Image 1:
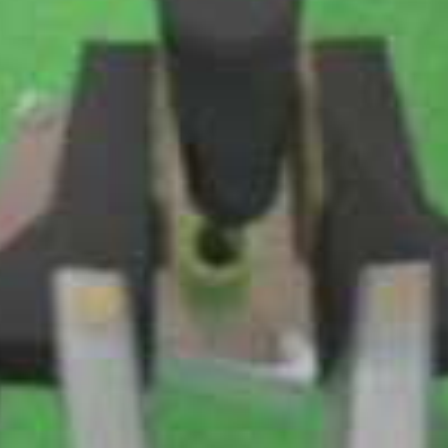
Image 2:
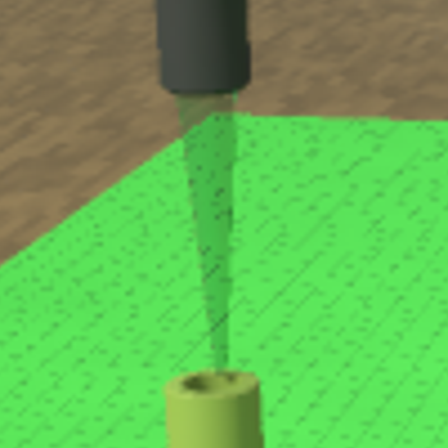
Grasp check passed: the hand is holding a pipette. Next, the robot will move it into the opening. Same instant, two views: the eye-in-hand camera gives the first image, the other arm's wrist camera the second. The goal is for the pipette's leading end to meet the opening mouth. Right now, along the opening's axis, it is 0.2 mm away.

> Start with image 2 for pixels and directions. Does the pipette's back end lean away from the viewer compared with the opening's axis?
no
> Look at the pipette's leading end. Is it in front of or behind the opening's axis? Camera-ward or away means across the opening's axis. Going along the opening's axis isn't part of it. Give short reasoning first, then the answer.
Image 2: tip at (221,375), opening at (212,382)
Image 1: tip at (234,252), opening at (219,243)
Let g be the gap along the axis, d the offset away from image 2's camera, and s the offset to the right in image 2
s ≈ 1.4 mm
In image 2 it looks 1.0 mm out along the axis: 0.96 g + 0.29 d = 1.0
In image 1 it looks 2.8 mm across the axis (right is positive): 1.0 d + 0.05 s = 2.8
Solving: g = 0.2 mm, d = 2.7 mm
So: behind
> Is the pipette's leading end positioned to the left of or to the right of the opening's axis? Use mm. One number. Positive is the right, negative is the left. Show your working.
Tip at (221,375), opening at (212,382)
Gap along the axis ≈ 0.2 mm
Pushed straight in, it lands at (221,376)
Its miss has a component of 9.4 px to the right
Scale that way ≈ 6.65 px/mm
Offset = 9.4 / 6.65 = 1.4 mm
So: +1.4
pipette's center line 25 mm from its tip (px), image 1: (233,218)
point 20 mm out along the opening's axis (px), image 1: (223,216)
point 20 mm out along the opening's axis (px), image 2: (204,252)
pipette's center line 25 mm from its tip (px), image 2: (212,216)
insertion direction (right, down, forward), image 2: [0.03, 0.97, 0.26]
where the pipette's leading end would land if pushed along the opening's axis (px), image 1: (234,252)
